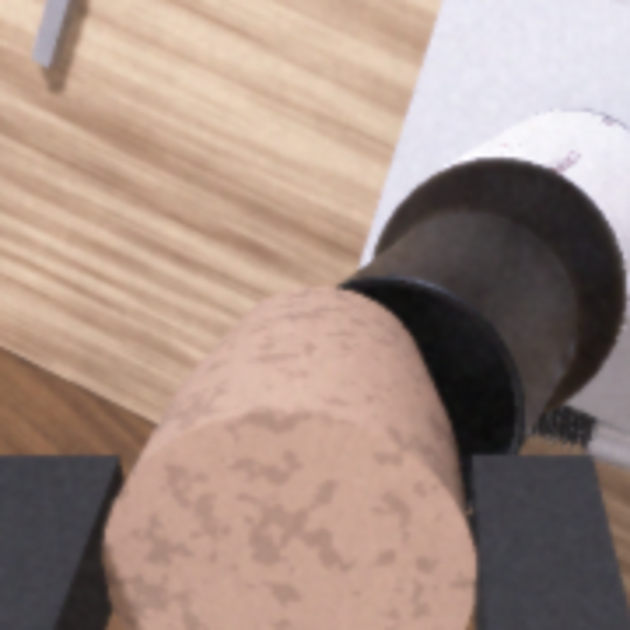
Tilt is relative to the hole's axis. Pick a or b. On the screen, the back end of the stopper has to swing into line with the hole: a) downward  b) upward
b
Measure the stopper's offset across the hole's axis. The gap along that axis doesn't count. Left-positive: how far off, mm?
6.6 mm
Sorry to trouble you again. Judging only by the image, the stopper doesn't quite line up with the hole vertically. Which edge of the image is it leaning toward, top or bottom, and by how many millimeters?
Top, 6.1 mm
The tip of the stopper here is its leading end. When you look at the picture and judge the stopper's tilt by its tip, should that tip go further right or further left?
The tip should go further right.
